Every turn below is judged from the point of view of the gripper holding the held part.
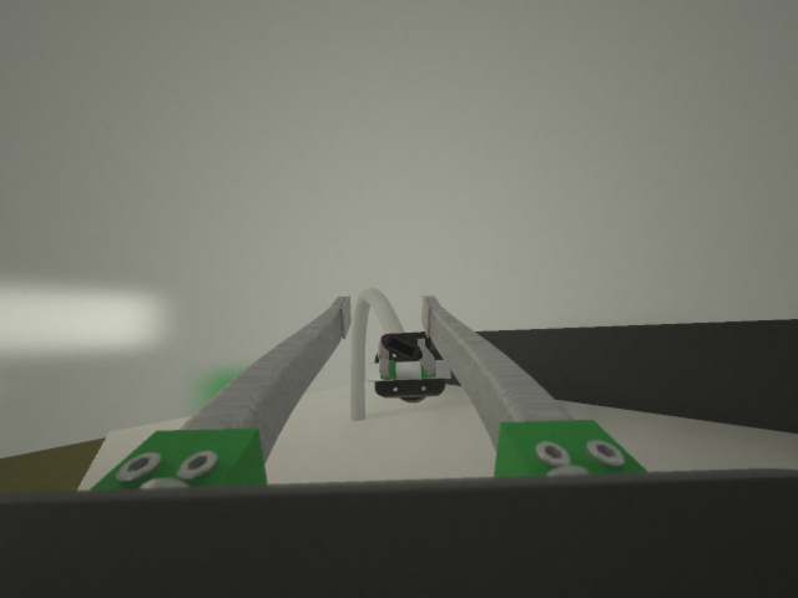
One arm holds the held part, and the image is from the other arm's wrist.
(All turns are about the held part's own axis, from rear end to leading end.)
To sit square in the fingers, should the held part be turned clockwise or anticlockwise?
Clockwise
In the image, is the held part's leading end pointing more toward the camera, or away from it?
Toward
